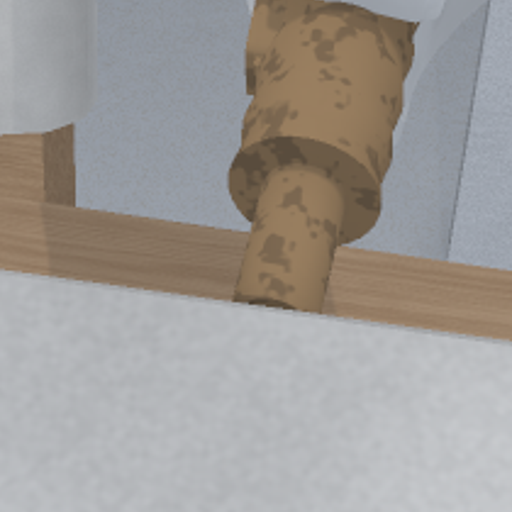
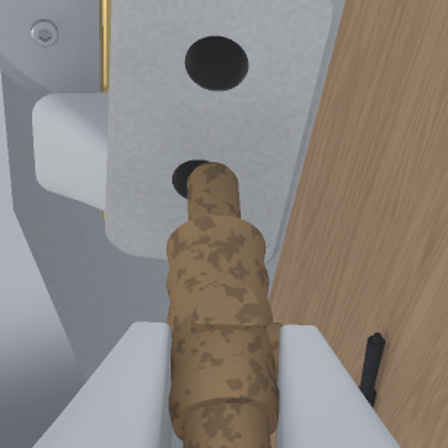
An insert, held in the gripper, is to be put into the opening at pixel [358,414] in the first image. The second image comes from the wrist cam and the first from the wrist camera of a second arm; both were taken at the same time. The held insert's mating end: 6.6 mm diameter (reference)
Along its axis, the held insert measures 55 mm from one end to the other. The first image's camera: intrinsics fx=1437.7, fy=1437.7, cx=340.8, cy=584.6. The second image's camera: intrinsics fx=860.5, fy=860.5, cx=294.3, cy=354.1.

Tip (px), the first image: [273, 322]
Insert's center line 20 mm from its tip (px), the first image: [321, 123]
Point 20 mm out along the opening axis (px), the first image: [394, 185]
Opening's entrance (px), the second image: [200, 181]
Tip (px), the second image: [212, 177]
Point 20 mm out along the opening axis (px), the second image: [192, 287]
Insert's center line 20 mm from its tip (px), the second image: [219, 298]
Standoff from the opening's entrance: 0.0072 m
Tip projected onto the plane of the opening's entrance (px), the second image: [214, 141]
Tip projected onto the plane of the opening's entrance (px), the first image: [257, 407]

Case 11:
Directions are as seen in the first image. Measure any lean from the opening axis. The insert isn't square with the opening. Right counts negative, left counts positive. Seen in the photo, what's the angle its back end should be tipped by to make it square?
2°

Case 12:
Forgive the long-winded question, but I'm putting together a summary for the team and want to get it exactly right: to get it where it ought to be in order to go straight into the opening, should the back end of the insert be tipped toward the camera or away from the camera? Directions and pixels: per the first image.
Toward

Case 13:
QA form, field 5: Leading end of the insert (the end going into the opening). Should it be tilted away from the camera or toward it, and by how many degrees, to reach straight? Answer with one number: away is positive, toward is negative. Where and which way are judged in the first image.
4°

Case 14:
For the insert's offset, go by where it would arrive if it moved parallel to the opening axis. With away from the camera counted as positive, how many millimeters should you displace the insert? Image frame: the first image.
-1.6 mm

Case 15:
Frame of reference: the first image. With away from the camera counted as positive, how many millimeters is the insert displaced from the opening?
1.6 mm
